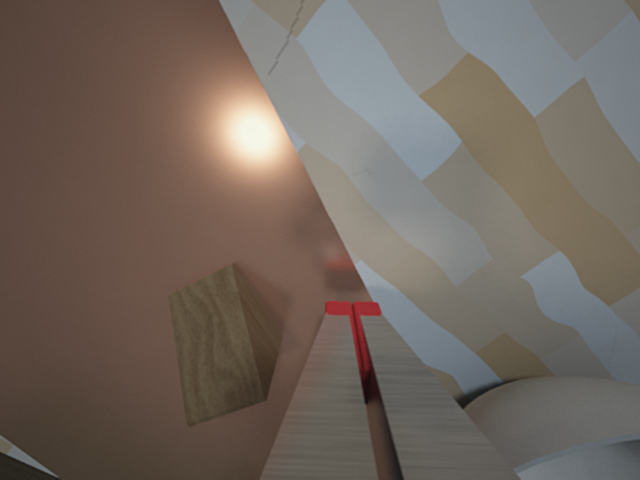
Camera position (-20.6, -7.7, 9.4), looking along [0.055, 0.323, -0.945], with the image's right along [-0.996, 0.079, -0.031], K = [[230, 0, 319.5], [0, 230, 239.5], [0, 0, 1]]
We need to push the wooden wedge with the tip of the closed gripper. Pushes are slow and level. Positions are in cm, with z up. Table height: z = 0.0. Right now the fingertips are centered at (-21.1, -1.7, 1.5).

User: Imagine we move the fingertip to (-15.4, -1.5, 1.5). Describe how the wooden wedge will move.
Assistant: It slides, and turns counterclockwise by about 35° (seen from above).
